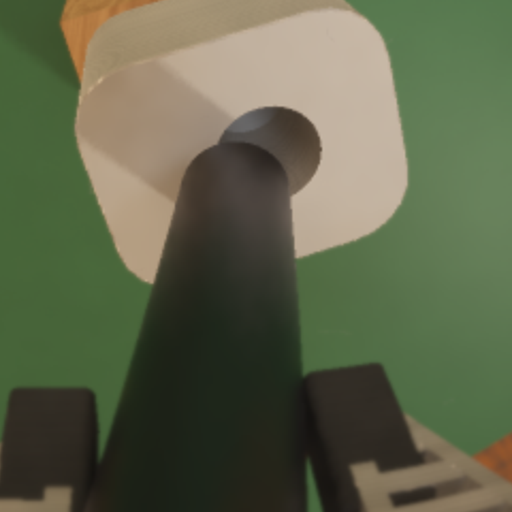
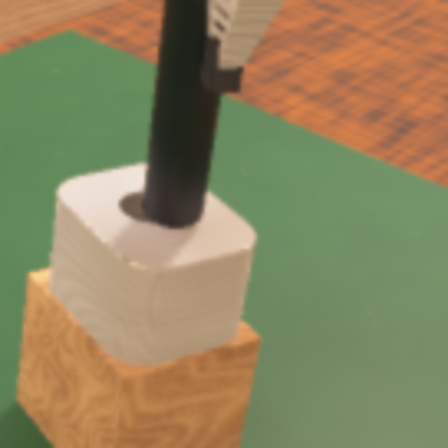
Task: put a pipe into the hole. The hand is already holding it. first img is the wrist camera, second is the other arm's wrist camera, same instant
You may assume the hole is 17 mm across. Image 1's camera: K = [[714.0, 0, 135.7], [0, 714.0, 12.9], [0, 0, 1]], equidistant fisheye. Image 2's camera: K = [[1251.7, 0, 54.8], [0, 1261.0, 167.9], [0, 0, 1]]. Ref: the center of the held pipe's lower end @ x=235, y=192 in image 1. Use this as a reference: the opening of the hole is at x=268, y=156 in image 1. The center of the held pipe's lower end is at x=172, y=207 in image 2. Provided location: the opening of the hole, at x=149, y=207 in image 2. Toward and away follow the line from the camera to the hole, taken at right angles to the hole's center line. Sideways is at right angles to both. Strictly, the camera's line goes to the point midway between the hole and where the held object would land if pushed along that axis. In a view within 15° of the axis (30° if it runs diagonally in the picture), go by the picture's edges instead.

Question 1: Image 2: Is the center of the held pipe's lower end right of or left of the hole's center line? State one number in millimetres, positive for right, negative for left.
+6
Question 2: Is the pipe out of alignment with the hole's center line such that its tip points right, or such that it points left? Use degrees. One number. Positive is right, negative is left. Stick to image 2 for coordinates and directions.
+1.1
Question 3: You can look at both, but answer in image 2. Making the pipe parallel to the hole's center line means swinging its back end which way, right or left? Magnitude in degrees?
Right, 1.1°
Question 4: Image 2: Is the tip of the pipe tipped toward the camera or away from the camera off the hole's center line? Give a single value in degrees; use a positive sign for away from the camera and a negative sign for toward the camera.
+11.8
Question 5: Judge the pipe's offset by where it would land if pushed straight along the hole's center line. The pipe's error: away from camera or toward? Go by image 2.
Toward the camera.
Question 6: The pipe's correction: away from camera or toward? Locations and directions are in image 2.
Away from the camera.
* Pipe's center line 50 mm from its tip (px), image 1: x=211, y=412
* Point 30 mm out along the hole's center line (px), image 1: x=314, y=269
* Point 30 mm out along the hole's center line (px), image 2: x=164, y=107
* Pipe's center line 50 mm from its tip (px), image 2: x=193, y=52
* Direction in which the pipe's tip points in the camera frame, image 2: [-0.04, 0.76, 0.64]
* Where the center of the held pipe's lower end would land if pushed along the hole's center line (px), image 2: x=171, y=216
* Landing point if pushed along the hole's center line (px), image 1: x=232, y=183
